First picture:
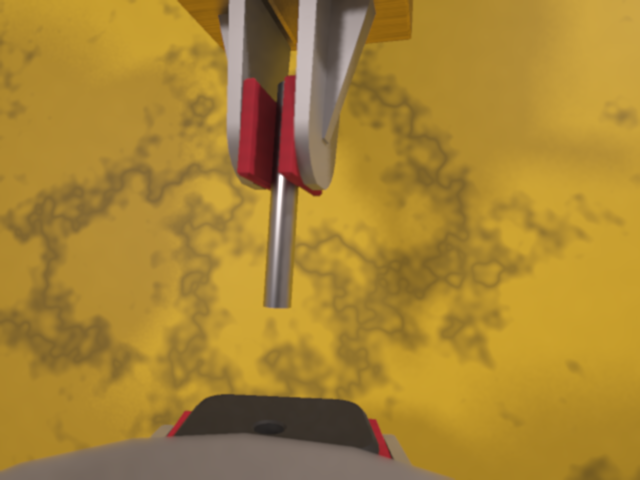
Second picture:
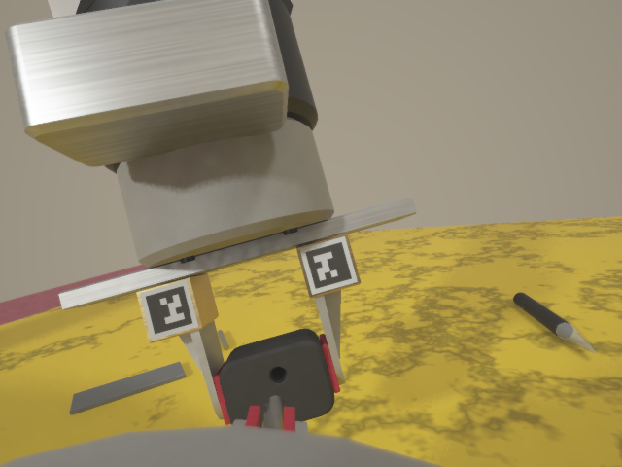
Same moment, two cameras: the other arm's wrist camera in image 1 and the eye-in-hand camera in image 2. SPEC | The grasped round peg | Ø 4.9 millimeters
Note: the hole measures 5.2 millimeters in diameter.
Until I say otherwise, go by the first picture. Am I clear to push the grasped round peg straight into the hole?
Yes. It's lined up and straight, so slide it straight in.
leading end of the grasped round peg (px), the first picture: [277, 306]
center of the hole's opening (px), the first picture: [269, 426]
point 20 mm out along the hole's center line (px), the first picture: [277, 308]
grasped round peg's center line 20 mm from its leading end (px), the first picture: [284, 192]
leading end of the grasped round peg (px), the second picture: [275, 405]
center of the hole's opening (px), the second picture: [278, 375]
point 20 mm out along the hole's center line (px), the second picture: [275, 404]
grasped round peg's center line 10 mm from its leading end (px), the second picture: [273, 424]
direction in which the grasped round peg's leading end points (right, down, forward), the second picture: [-0.05, 0.00, 1.00]
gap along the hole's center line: 0.020 m
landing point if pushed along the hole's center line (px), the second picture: [278, 375]
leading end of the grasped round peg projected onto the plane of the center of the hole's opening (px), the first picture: [269, 426]
